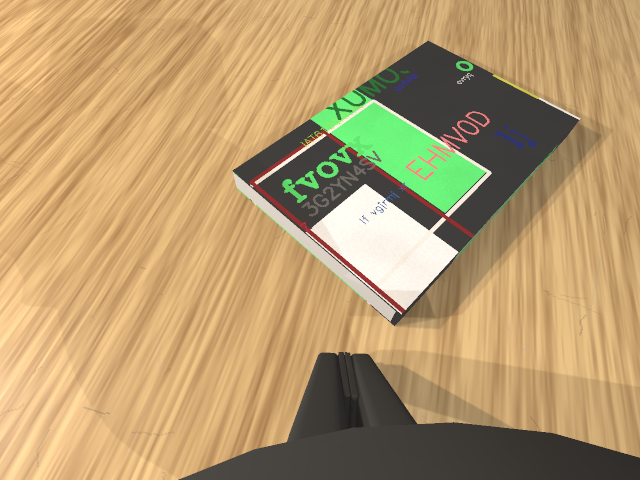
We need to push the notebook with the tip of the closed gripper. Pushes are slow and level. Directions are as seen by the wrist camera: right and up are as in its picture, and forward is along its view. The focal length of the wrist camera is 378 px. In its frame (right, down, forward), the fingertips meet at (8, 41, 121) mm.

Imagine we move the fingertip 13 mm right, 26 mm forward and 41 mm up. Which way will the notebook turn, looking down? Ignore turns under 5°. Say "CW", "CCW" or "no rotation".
no rotation

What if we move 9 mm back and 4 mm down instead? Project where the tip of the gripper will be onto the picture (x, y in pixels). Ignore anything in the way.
(345, 392)
